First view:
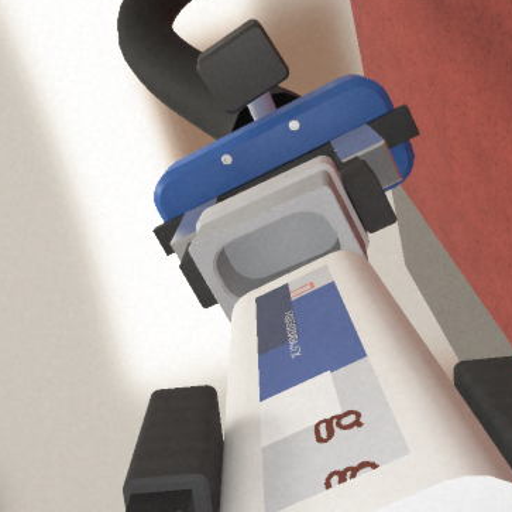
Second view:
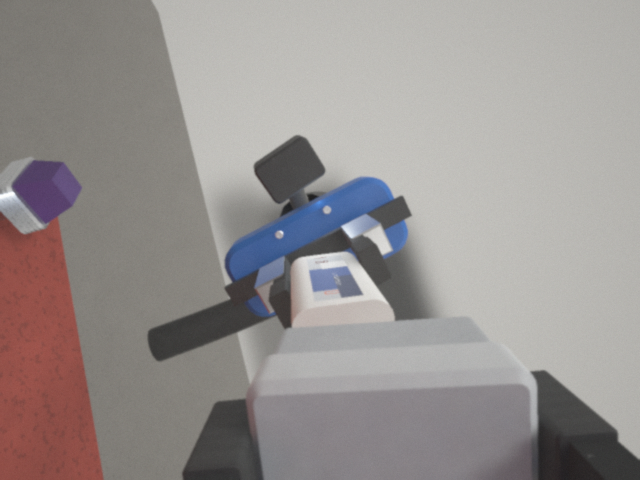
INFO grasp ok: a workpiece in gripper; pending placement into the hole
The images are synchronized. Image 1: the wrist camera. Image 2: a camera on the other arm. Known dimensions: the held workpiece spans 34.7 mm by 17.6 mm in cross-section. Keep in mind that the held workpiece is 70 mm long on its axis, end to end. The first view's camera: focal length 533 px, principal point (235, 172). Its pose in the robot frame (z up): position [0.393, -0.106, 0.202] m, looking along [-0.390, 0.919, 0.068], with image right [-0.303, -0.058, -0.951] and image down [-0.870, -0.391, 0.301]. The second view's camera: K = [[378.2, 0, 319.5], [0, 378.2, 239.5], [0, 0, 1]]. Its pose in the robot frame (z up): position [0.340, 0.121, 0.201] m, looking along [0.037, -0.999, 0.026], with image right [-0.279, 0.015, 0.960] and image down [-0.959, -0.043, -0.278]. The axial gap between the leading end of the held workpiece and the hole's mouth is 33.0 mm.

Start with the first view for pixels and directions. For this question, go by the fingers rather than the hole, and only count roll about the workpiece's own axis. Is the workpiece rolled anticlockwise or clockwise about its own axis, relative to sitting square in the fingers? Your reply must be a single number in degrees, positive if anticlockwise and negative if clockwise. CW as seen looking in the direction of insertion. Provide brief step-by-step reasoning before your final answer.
Across its tip, its midline runs from (238, 338) to (375, 273)
Square in the fingers, that would run from (230, 313) to (382, 298)
So it's rolled about 21° anticlockwise
Answer: 21
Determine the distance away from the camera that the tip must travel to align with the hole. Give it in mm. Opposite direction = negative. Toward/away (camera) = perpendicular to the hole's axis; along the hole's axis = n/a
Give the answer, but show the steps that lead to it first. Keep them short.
The first view: tip at (306, 306), hole at (277, 258)
The second view: tip at (344, 328), hole at (380, 377)
Let g be the gap along the axis, d the offset away from the first view's camera, and s the offset to the right in the first view
s ≈ 8.4 mm
In the first view it looks 9.4 mm out along the axis: 0.43 g + 0.9 d - 0.06 s = 9.4
In the second view it looks 16.5 mm out along the axis: 0.49 g - 0.77 d - 0.42 s = 16.5
Solving: g = 33.2 mm, d = -4.9 mm
Answer: 4.9
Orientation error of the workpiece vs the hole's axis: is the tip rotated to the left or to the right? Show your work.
Tip at (306, 306)
50 mm back along its center line: (346, 457)
If it were straight, that would be at (300, 492)
The difference has a component of 41.8 px to the right
At about 7.42 px/mm, that's 41.8 / 7.42 = 5.6 mm
Its tail end leans asin(5.6 / 50) = 6° that way, so its tip points to the left
Answer: Left
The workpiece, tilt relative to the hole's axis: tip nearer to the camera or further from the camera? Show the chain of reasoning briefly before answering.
Tip at (306, 306)
50 mm back along its center line: (346, 457)
If it were straight, that would be at (300, 492)
The difference has a component of 37.0 px nearer to the camera
At about 5.83 px/mm, that's 37.0 / 5.83 = 6.3 mm
Its tail end leans asin(6.3 / 50) = 7° that way, so its tip points further from the camera
Answer: Further
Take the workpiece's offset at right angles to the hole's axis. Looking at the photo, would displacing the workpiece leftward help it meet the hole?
Yes
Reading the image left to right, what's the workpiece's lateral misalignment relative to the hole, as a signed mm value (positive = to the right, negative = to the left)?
+8.4 mm
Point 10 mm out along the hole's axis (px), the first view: (274, 274)
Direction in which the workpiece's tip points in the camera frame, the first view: [0.02, -0.16, 0.99]
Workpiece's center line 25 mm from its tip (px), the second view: (335, 301)
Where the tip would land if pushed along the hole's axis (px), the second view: (340, 380)
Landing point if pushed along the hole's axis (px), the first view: (307, 246)
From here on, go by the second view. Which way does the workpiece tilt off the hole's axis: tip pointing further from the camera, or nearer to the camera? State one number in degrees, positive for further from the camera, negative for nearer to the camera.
2
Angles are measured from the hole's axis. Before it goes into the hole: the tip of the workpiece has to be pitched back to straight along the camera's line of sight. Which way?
Toward the lens
